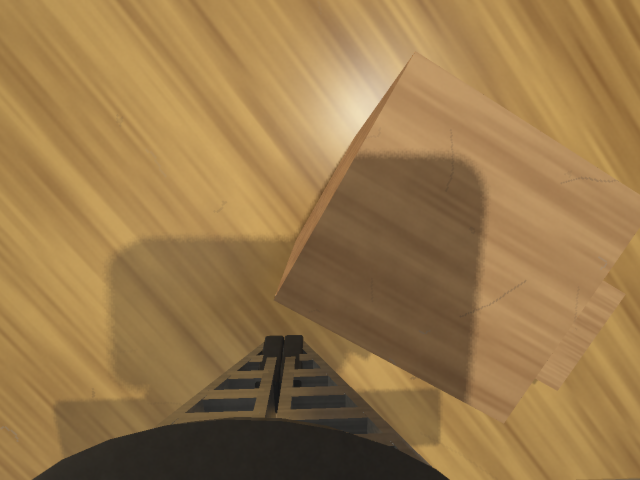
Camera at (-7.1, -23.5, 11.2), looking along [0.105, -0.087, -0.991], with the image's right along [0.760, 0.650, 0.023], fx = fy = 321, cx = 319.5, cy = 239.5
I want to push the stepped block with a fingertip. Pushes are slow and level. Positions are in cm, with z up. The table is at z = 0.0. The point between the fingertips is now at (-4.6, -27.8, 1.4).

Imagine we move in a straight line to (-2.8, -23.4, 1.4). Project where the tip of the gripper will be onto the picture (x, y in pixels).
(416, 283)

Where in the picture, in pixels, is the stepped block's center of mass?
(427, 245)

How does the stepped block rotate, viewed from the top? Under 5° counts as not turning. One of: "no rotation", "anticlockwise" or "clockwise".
anticlockwise

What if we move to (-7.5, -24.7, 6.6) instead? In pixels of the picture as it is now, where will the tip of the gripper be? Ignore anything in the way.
(233, 241)

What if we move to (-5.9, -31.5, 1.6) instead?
(179, 411)
